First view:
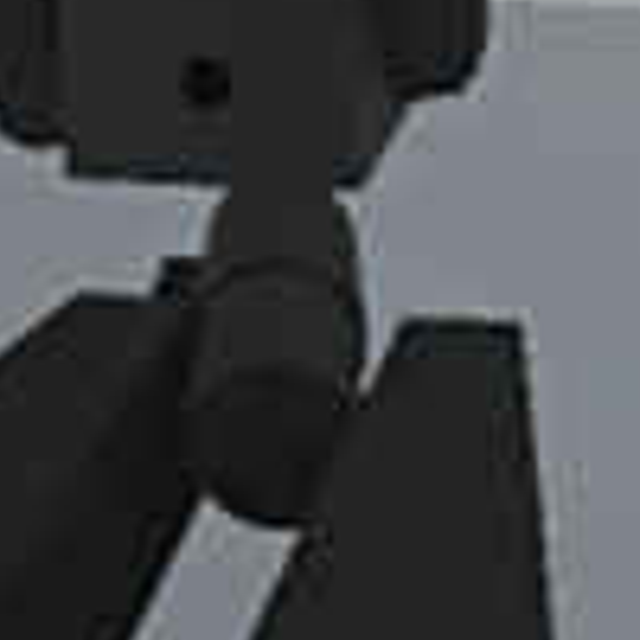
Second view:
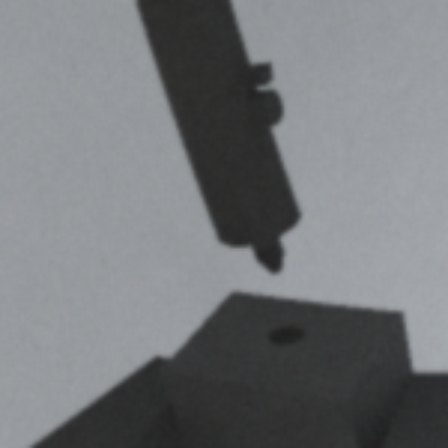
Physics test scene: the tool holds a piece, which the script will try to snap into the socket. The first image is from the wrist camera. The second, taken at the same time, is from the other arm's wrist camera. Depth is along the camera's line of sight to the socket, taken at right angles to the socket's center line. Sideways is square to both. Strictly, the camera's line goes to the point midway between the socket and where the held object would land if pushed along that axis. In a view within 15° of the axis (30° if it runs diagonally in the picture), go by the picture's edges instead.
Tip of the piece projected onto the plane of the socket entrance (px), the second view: [279, 286]
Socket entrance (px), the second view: [286, 335]
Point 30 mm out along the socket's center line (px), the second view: [241, 88]
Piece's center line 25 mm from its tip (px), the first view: [280, 302]
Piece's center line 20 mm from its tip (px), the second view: [222, 121]
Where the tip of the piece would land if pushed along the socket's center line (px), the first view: [287, 219]
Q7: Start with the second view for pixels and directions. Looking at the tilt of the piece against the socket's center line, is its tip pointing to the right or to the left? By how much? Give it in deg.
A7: 9° right
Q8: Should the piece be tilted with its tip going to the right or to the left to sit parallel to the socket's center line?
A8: Left
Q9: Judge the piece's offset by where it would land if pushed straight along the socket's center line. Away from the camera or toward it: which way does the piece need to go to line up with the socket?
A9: toward
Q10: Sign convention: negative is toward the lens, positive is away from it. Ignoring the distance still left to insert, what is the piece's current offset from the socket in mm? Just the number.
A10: 11
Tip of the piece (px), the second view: [276, 271]
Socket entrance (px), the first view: [207, 83]
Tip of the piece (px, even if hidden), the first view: [282, 226]
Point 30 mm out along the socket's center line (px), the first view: [114, 171]
